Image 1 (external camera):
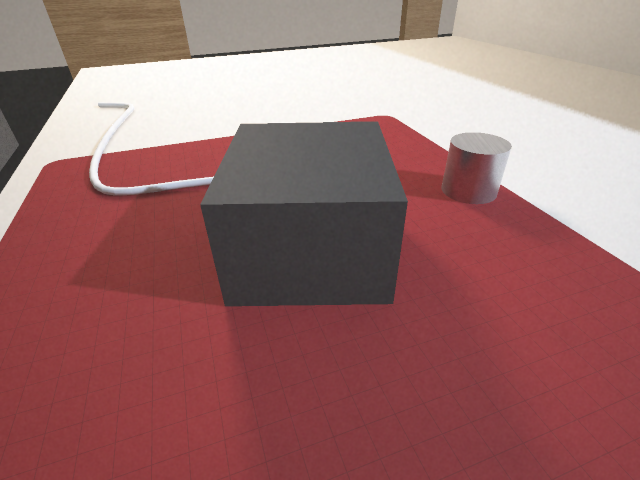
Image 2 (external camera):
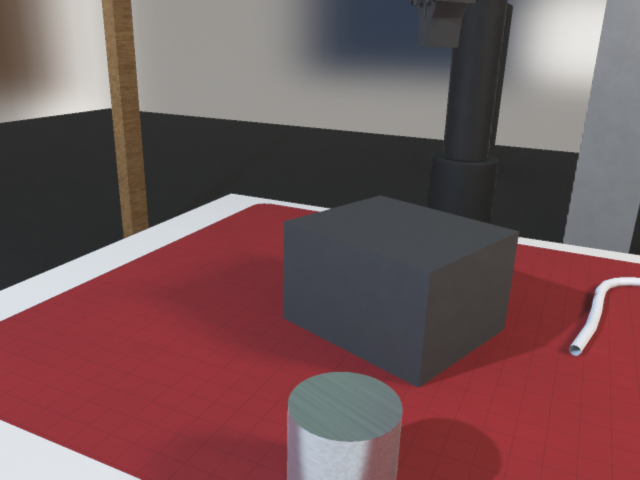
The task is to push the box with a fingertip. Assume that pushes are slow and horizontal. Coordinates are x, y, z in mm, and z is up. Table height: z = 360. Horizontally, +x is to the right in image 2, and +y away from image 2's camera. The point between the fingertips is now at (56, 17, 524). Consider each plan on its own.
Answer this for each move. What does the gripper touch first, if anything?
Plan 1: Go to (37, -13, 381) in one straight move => The box
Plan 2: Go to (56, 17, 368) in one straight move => The box
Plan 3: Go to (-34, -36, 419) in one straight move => The box
